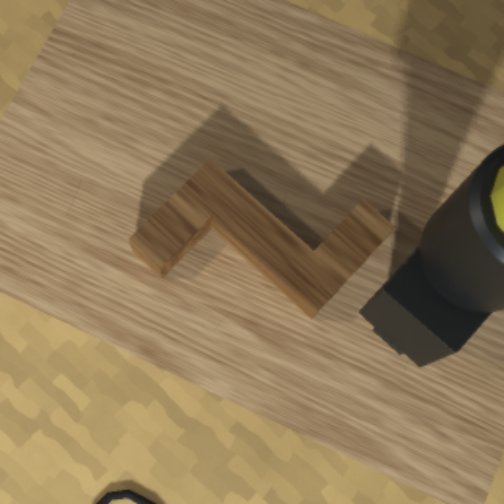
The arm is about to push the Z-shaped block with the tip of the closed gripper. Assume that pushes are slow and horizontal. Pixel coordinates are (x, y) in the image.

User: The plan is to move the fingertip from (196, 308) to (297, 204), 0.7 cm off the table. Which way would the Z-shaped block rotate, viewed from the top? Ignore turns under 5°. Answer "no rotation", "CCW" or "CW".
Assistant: no rotation
